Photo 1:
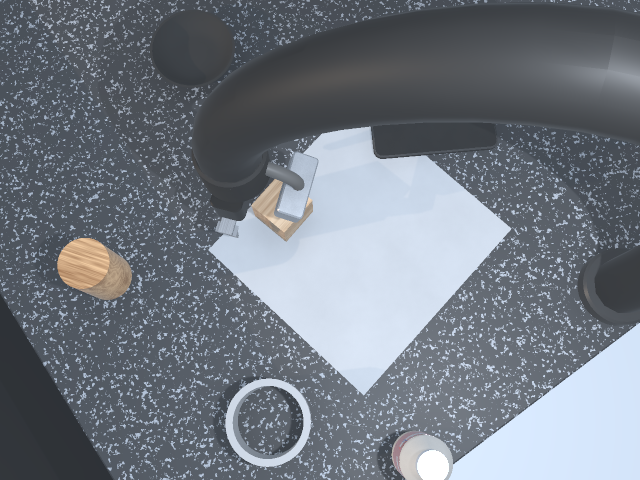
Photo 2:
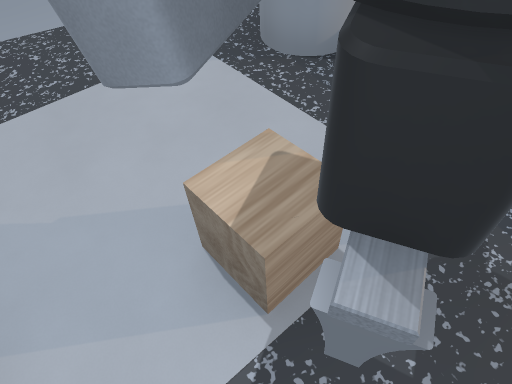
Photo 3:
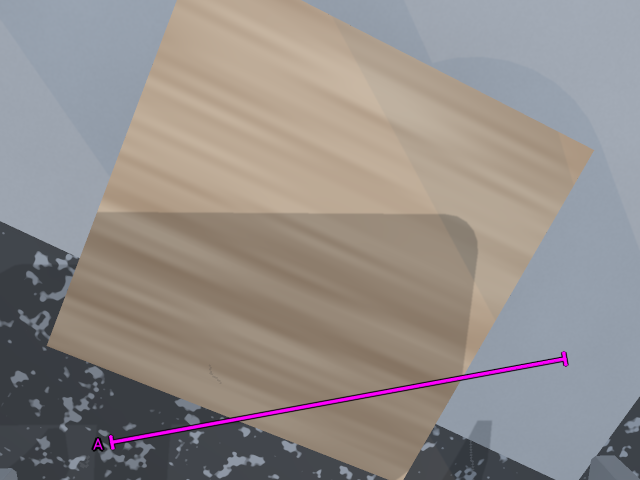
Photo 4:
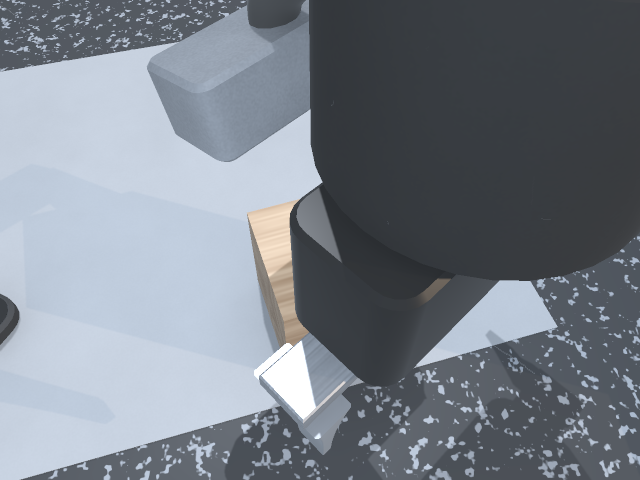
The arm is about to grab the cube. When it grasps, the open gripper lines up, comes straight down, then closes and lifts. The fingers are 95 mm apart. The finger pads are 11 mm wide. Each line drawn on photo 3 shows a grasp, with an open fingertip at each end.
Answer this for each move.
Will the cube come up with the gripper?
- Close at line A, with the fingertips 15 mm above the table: No.
